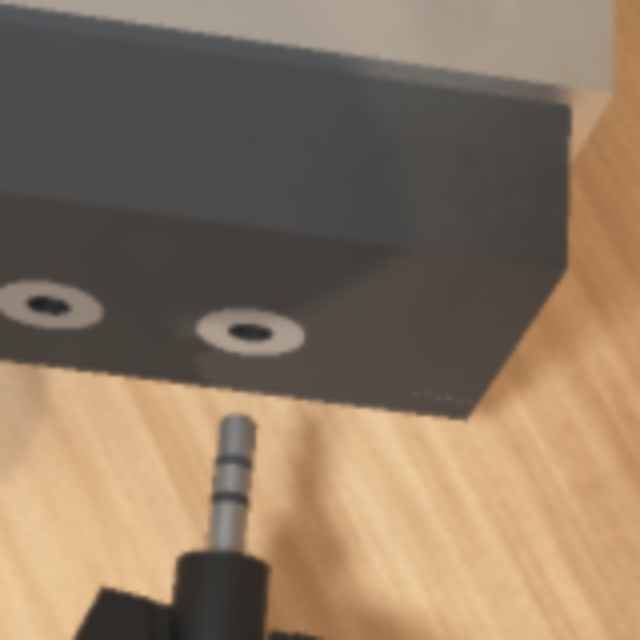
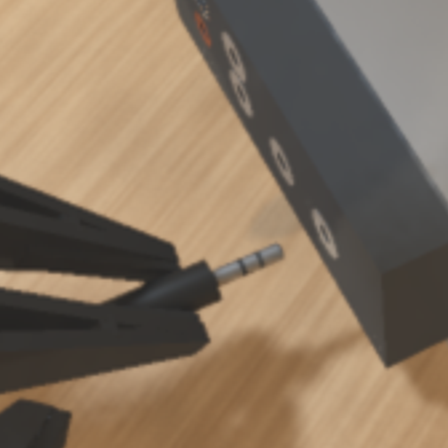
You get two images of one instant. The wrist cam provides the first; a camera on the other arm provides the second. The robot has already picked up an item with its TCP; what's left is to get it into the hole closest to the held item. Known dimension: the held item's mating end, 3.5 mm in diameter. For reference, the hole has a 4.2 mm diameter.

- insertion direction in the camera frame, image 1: [0.08, -0.92, 0.39]
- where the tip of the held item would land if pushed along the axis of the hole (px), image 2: (323, 231)
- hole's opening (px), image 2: (325, 233)
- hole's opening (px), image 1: (250, 332)
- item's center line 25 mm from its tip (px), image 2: (157, 303)
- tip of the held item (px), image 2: (281, 250)
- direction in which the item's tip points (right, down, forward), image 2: [0.88, -0.40, 0.27]
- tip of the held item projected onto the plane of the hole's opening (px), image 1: (247, 330)
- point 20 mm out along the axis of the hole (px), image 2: (228, 278)
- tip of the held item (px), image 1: (238, 418)
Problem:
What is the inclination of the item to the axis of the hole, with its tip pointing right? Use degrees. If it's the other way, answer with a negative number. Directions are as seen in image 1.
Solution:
0
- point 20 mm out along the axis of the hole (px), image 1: (230, 538)
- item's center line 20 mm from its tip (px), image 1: (216, 631)
